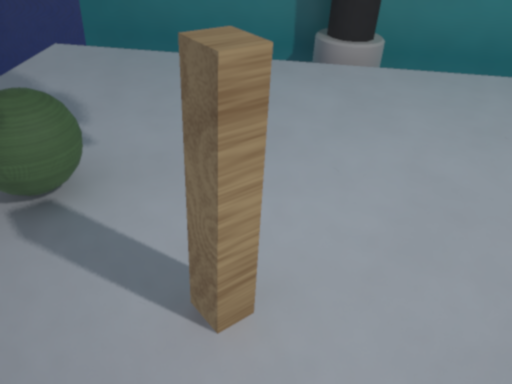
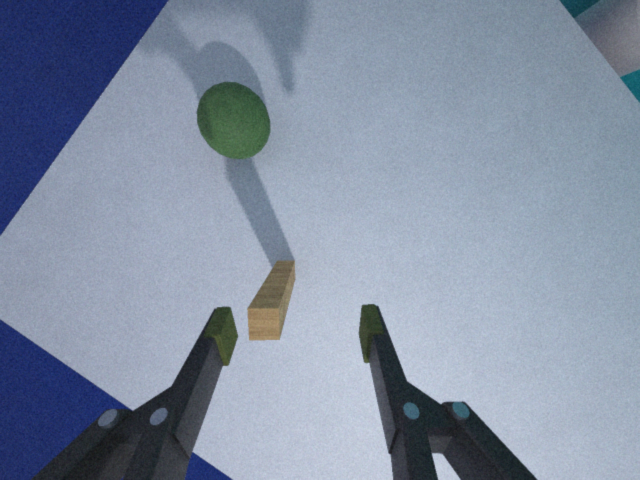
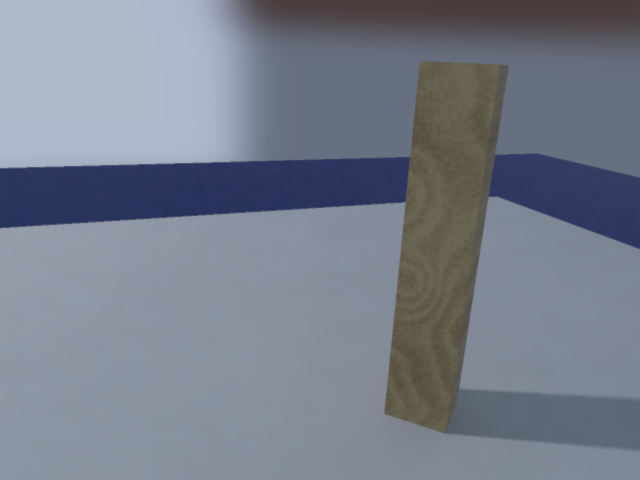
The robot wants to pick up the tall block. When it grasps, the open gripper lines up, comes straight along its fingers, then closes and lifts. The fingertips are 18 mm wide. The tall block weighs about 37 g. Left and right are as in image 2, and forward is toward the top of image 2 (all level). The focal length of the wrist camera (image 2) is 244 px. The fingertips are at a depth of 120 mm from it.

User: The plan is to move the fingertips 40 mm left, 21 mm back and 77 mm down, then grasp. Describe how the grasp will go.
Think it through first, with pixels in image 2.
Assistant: Open fingertips: [218, 299] and [293, 298]
Their height above the table: 92 mm
Way in: clear.
The fingers overlap it by 38 mm from their tips.
Width at the pads: 23 mm
Once gripped, the pads press on it head-on.
Weight: about 37 g
Center of mass: [278, 289]
The pads can hold that.
Answer: It's held firmly, and lifts cleanly.

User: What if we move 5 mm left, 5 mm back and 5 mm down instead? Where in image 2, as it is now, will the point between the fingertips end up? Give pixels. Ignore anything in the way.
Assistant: [288, 325]

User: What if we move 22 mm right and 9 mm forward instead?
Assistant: [341, 303]

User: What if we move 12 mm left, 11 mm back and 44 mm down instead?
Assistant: [284, 303]

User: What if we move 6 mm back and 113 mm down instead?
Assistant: [306, 267]
